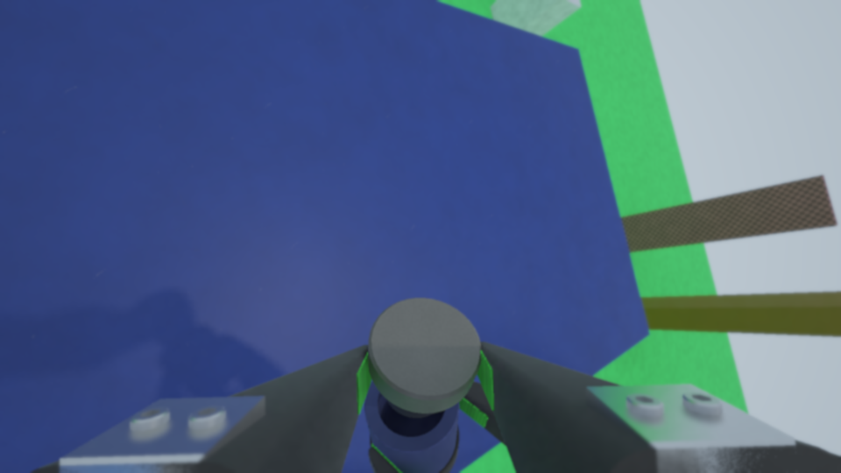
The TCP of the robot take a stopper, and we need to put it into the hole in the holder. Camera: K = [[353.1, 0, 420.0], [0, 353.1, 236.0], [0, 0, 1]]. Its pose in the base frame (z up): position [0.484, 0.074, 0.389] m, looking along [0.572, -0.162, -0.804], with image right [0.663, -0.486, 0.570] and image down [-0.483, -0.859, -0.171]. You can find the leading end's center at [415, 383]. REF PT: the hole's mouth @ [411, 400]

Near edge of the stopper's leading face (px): [417, 417]
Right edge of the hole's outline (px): [445, 397]
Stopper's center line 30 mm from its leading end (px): [425, 342]
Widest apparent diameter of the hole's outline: 70 px
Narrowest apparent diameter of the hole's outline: 67 px
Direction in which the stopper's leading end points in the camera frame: [-0.13, 0.75, 0.65]
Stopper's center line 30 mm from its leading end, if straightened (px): [412, 339]
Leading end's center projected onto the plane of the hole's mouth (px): [415, 396]
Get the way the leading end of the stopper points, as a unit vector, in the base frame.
[-0.07, -0.68, -0.73]
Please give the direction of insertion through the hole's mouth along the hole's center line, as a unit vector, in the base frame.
[0.00, -0.78, -0.63]
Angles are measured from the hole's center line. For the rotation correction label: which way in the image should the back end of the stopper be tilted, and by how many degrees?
Left, 9°
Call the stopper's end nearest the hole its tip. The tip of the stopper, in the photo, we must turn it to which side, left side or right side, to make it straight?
right
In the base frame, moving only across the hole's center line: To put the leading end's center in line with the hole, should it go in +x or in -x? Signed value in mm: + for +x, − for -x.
-2.3
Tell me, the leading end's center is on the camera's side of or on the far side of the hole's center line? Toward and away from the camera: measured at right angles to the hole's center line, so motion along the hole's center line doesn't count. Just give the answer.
Far side
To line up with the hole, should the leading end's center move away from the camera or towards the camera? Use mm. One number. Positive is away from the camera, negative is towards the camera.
-1.4
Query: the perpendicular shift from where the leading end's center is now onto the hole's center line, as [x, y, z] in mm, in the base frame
[-2.3, 0.1, -0.1]
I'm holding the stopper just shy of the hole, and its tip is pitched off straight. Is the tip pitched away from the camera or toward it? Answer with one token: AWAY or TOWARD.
AWAY
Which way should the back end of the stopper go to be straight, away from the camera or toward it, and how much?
Away from the camera, 3 degrees.
